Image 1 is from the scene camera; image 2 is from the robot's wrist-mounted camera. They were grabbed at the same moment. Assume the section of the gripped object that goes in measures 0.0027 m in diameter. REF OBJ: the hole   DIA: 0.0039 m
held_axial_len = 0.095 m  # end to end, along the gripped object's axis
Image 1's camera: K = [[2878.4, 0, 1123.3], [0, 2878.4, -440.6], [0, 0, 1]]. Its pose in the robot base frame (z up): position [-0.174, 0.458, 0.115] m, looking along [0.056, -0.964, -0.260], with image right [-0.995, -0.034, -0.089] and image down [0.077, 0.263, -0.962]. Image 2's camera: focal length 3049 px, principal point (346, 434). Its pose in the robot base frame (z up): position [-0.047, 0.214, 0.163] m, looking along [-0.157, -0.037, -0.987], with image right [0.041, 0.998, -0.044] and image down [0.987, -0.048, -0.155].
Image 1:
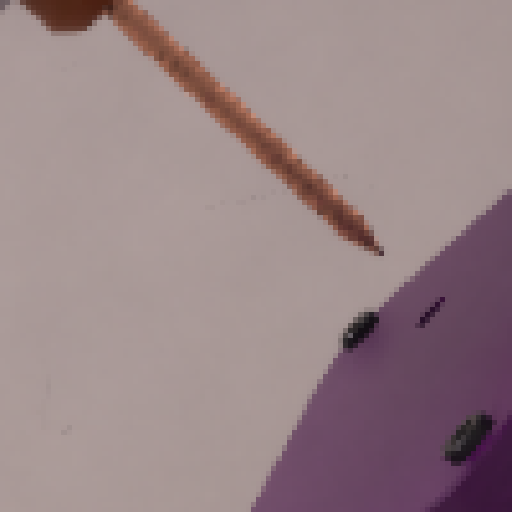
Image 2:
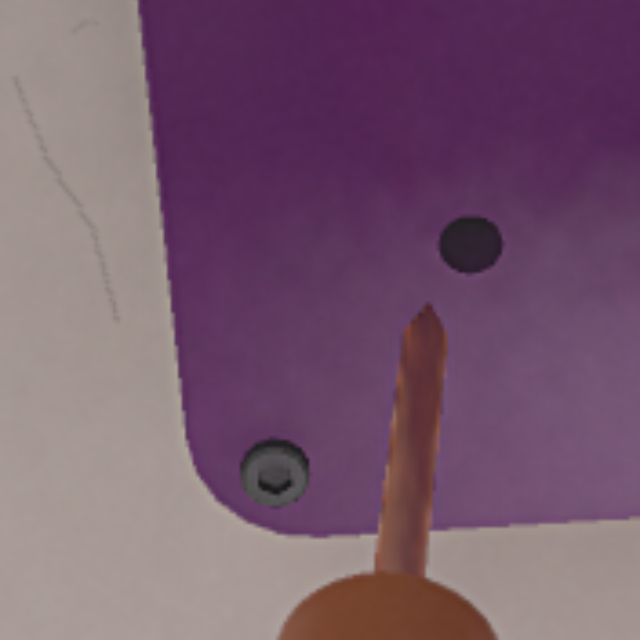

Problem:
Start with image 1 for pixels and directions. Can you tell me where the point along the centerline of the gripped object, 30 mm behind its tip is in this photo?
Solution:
(151, 38)

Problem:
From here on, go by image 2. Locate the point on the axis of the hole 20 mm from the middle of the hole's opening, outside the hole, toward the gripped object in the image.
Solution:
(483, 401)

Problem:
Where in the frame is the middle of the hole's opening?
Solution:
(470, 244)

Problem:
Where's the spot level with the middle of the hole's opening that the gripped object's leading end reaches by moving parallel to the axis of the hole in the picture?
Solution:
(426, 257)

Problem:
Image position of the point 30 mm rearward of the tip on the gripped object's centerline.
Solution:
(397, 589)

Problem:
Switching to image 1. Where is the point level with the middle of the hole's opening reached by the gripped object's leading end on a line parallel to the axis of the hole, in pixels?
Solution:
(433, 301)

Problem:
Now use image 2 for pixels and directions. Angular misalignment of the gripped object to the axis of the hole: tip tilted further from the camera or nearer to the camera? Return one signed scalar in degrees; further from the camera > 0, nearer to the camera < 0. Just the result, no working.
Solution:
-2

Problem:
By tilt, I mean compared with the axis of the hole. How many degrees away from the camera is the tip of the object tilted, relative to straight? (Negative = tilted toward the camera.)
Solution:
-2°

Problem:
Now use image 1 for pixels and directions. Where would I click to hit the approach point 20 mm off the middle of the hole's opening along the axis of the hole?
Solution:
(275, 171)

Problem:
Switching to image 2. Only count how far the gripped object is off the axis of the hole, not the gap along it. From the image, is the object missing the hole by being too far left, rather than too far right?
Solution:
Yes

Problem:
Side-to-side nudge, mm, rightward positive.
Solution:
3 mm

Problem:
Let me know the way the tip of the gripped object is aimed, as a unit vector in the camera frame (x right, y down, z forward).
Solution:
[0.08, -0.52, 0.85]

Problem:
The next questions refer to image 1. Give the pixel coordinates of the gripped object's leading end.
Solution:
(382, 255)

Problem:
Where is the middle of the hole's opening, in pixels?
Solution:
(430, 312)

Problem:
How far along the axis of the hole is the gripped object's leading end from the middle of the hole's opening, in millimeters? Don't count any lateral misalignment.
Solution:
7 mm

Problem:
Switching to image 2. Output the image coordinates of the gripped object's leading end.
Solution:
(428, 306)

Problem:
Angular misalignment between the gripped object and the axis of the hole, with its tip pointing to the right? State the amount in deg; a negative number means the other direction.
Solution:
+4

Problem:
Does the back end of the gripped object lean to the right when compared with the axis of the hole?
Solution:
no
